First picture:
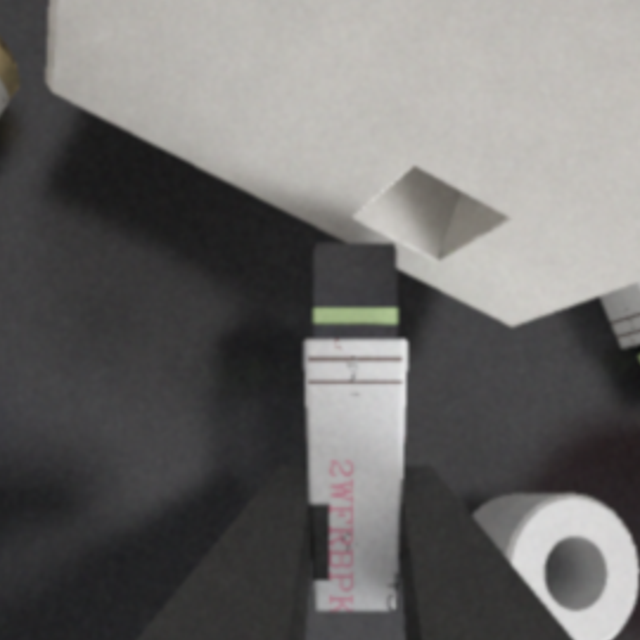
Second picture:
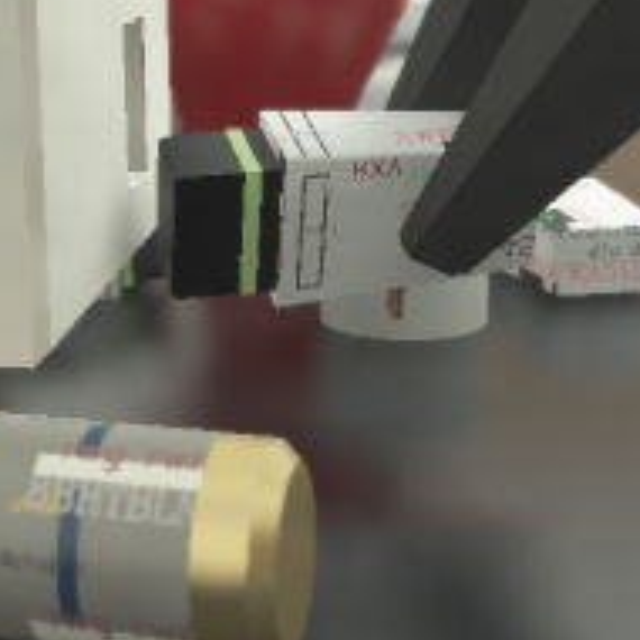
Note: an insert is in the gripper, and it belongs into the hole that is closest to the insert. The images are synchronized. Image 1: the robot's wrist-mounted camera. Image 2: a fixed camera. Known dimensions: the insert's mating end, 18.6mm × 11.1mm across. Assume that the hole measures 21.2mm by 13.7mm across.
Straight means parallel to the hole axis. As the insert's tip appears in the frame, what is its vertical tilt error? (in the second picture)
Tip tilted down
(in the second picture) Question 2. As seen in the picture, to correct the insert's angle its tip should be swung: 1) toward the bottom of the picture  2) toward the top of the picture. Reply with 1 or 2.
2
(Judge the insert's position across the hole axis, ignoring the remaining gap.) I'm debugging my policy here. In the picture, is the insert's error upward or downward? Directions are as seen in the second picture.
Downward
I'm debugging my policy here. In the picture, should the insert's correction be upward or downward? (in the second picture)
Upward
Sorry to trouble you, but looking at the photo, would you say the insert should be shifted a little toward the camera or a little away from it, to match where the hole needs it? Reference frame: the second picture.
away
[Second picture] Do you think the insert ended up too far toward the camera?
Yes
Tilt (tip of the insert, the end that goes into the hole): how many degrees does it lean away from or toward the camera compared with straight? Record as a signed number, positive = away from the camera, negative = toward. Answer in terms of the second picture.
-21°
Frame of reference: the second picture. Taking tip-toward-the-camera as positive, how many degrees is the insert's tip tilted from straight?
21 degrees
